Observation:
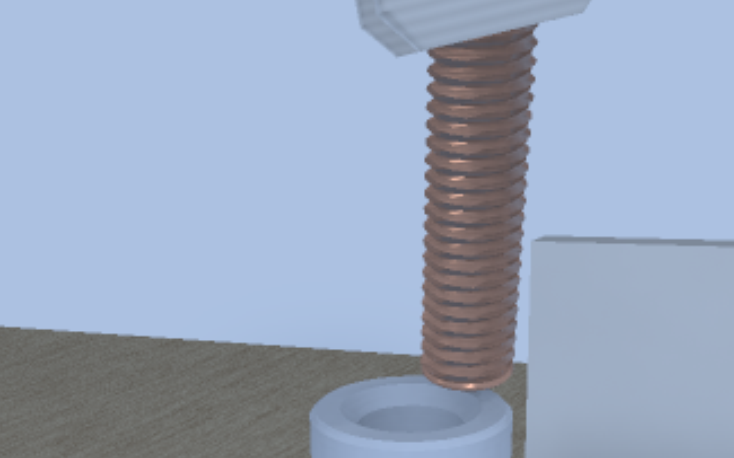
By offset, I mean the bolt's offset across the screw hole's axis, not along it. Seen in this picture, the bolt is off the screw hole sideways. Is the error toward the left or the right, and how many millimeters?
Toward the right, 3 mm
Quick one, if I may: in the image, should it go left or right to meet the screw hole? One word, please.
left
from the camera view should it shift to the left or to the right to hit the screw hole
to the left
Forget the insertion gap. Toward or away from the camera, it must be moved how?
Toward the camera
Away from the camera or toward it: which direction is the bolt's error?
Away from the camera.
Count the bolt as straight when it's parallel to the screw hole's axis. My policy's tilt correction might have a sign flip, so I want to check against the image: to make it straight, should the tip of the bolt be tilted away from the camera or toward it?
The tip should be tilted toward the camera.
